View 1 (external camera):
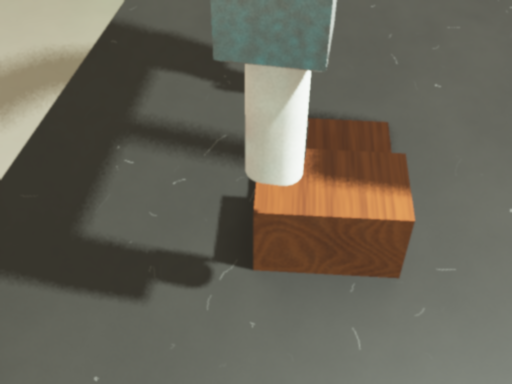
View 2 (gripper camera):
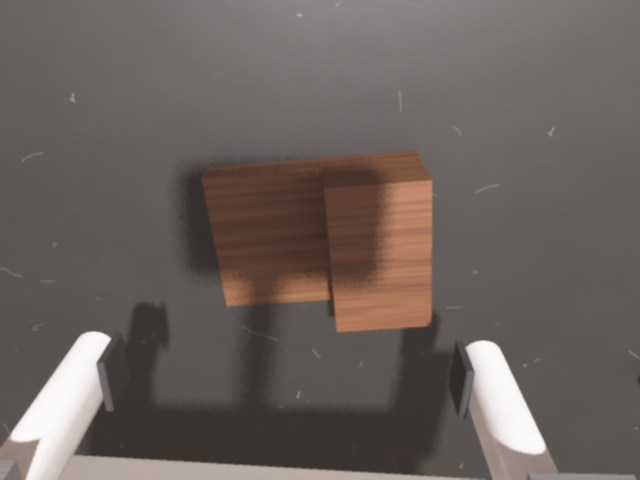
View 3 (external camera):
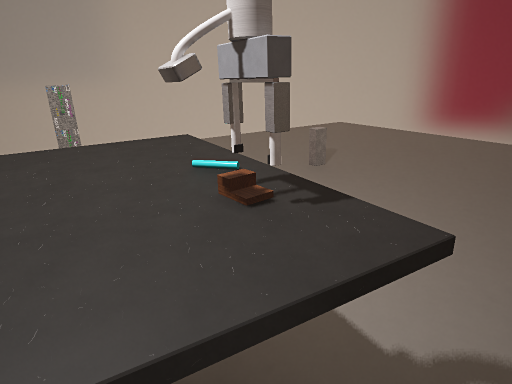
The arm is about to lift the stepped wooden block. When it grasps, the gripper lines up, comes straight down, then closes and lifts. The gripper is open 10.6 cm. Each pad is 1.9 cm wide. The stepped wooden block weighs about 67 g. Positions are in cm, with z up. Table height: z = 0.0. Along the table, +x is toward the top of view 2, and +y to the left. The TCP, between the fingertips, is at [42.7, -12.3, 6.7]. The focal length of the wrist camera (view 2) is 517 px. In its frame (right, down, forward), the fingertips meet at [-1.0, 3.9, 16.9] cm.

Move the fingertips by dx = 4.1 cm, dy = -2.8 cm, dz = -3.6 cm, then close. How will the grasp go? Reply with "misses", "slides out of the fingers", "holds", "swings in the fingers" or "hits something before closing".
holds

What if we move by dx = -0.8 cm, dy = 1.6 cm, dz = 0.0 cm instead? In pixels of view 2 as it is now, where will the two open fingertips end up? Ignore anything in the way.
[83, 373] and [401, 381]

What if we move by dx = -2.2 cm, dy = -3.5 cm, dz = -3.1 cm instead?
[249, 350] and [515, 356]

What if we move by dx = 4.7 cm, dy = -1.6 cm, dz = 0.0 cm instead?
[153, 223] and [524, 232]
